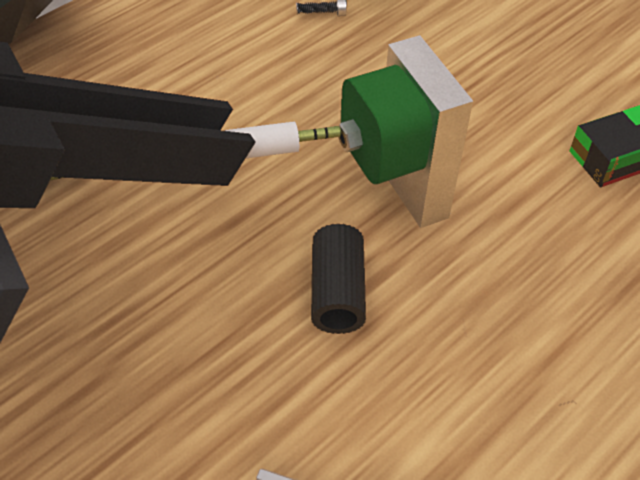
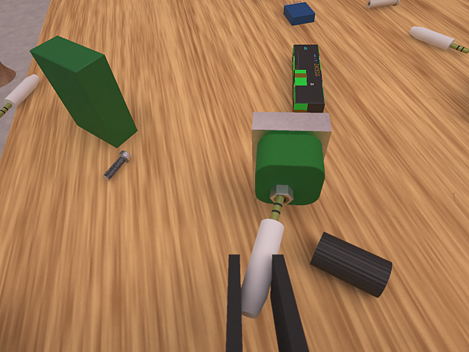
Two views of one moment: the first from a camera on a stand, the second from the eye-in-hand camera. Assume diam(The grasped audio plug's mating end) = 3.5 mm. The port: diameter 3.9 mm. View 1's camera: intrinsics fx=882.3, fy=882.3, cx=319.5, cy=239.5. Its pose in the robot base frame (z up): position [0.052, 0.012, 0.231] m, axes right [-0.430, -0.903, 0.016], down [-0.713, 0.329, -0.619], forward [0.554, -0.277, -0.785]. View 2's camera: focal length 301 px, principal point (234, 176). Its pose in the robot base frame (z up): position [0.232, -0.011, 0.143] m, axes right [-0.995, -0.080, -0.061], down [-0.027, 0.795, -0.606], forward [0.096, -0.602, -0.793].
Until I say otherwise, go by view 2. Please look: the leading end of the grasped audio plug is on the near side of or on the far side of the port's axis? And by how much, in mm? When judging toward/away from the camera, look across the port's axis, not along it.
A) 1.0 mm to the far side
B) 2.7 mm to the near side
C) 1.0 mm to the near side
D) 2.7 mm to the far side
B

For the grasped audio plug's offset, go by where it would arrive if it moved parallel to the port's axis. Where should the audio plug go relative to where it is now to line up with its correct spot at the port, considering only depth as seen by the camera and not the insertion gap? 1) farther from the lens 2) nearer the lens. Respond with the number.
1

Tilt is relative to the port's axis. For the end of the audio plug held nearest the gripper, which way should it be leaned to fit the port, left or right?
right

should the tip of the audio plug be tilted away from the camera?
no
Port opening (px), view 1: (342, 138)
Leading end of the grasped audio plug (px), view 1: (340, 131)
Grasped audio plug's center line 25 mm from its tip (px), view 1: (261, 141)
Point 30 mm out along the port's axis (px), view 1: (253, 166)
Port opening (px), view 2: (281, 199)
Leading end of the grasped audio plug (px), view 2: (280, 197)
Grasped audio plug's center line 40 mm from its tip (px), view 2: (254, 290)
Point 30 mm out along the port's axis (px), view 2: (281, 269)
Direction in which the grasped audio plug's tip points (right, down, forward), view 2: [0.31, -0.75, 0.58]
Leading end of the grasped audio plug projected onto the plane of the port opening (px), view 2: (280, 196)
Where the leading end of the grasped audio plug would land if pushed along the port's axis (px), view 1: (341, 130)

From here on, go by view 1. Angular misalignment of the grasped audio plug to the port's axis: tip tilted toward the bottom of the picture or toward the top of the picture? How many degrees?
Down, 10°
